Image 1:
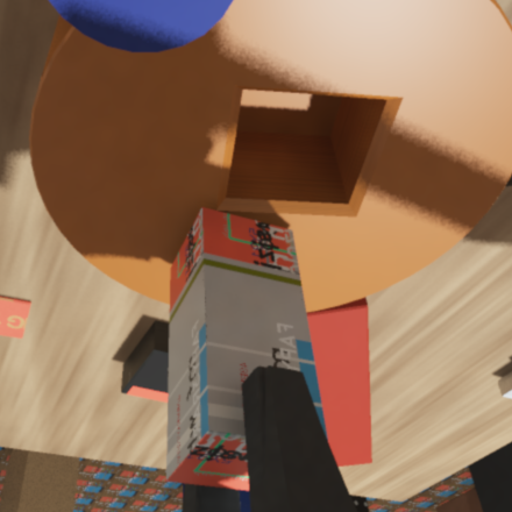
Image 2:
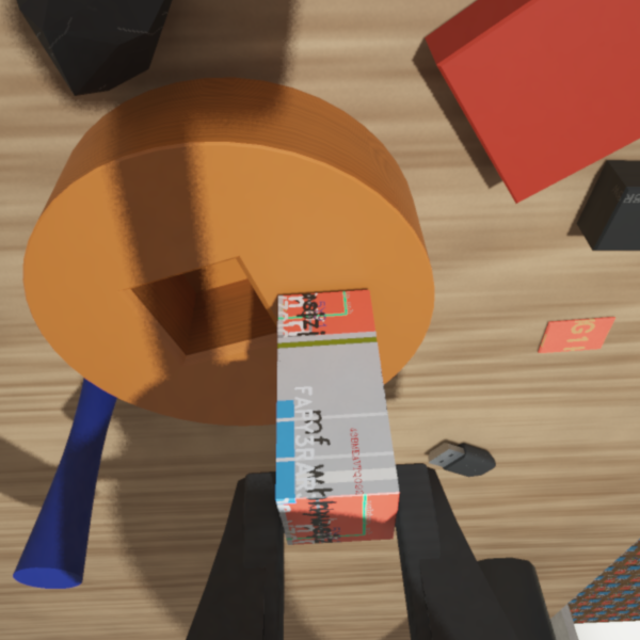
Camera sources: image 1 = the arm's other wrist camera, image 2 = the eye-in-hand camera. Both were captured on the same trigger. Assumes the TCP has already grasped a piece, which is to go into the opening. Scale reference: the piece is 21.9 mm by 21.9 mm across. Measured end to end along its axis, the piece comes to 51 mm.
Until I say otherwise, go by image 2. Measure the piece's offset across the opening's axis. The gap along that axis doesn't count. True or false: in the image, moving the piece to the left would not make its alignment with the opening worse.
True
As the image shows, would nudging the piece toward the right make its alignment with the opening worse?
Yes
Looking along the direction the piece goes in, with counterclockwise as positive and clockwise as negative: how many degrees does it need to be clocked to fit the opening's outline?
15°
